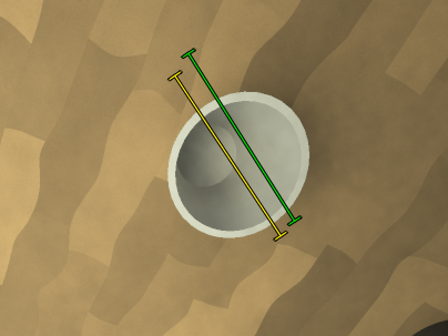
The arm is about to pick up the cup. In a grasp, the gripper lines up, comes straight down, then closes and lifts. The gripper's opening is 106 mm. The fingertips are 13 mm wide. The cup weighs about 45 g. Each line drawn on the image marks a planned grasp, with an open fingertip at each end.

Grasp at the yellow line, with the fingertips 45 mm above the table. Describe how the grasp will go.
It's held firmly, and lifts cleanly.
